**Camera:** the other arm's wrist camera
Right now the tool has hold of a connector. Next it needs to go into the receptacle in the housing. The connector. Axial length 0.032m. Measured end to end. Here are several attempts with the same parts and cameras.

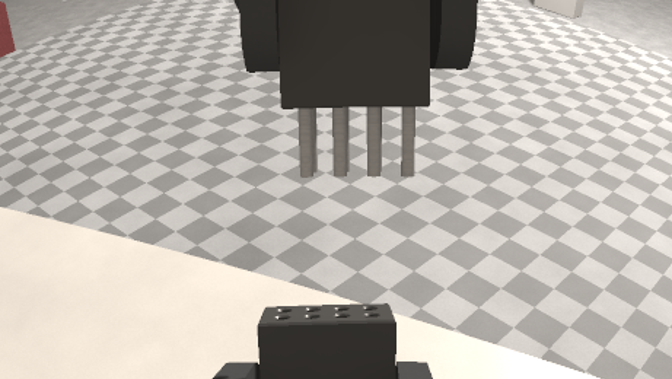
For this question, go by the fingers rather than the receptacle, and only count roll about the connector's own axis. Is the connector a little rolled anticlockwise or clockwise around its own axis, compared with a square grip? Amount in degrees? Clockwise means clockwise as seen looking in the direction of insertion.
7° clockwise

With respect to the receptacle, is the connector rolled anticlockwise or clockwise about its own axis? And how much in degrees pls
7° clockwise

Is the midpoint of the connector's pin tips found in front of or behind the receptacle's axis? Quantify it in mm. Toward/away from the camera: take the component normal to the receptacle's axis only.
8.3 mm in front
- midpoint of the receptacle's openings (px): (326, 312)
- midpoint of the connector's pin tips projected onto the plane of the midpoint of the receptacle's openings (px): (360, 324)

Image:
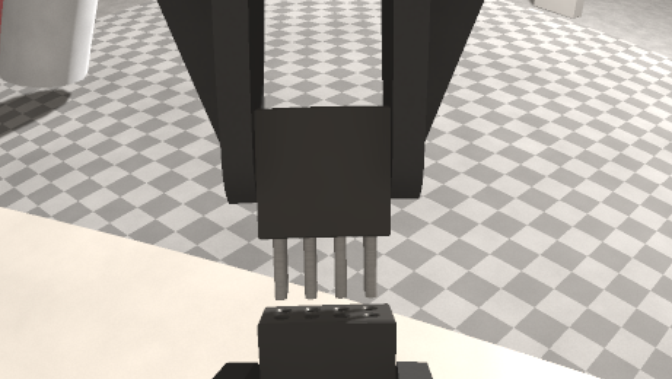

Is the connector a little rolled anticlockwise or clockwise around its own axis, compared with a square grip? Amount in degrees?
0°

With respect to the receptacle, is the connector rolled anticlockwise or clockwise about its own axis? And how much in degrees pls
0°

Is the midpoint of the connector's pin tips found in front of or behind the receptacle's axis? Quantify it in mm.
0.0 mm
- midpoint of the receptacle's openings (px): (326, 312)
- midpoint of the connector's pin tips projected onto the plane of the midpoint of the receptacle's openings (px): (326, 312)
